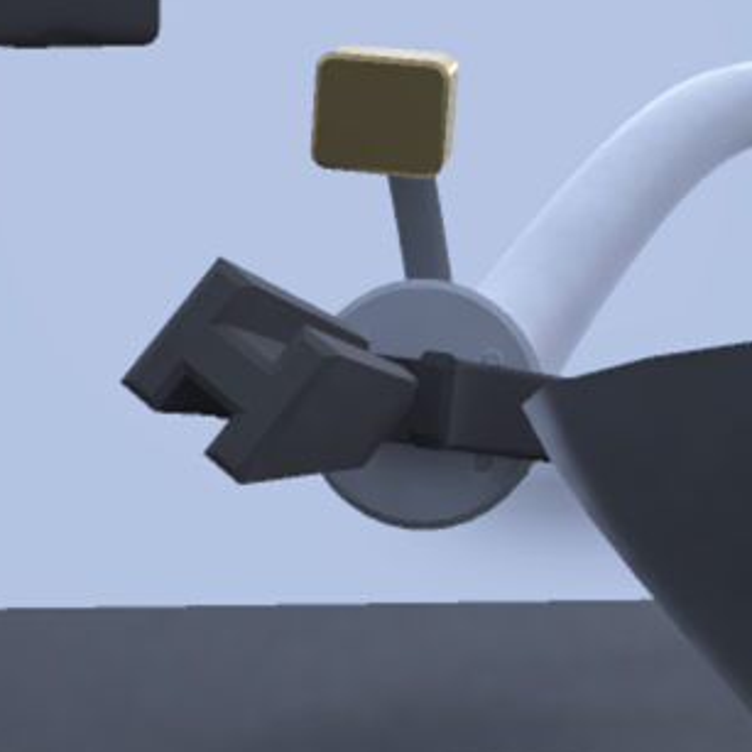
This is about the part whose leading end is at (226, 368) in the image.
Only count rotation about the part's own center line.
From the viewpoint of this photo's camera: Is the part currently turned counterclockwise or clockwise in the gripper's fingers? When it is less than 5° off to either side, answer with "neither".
Clockwise
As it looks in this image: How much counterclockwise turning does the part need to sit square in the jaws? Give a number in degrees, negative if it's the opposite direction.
31
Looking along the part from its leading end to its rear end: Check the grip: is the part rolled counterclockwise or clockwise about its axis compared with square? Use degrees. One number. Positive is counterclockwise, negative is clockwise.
-31
